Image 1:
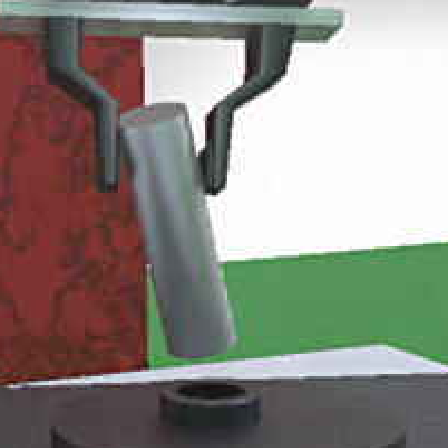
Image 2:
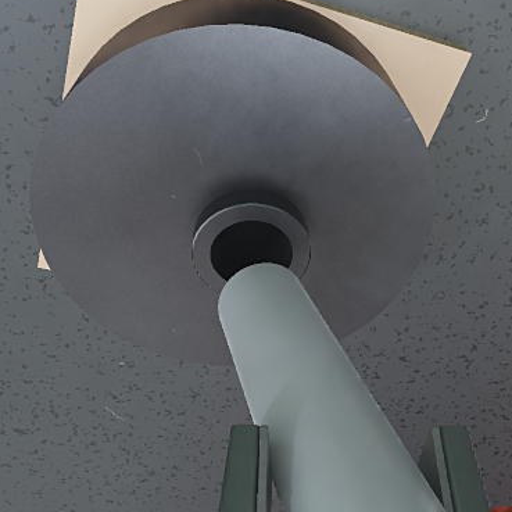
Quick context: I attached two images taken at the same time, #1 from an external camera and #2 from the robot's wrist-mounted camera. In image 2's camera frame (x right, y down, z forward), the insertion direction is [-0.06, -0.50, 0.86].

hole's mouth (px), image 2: [251, 254]
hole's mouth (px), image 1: [210, 391]
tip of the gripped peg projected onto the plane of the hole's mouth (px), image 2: [260, 267]
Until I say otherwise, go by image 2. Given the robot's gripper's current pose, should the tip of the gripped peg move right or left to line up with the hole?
left
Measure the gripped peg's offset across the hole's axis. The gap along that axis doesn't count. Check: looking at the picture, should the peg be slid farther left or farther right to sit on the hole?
Farther left
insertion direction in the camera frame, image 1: [0.04, 0.99, 0.15]
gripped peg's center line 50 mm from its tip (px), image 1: [170, 202]
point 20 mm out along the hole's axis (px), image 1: [209, 330]
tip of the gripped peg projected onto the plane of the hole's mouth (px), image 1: [201, 388]
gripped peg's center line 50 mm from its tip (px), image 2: [324, 436]
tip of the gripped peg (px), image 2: [261, 303]
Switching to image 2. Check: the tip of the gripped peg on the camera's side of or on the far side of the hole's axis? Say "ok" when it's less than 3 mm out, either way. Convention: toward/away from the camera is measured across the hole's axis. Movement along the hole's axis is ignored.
far side
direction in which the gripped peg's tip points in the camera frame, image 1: [0.26, 0.91, 0.32]
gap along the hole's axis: 15 mm
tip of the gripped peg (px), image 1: [201, 343]
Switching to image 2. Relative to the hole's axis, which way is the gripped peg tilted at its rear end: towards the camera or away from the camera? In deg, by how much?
towards, 12 degrees
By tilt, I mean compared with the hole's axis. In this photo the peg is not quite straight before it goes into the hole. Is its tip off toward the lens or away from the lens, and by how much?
Away from the lens, 12°
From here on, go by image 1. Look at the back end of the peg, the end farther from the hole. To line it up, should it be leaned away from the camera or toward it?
Away
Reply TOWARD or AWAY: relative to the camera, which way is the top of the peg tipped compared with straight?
TOWARD
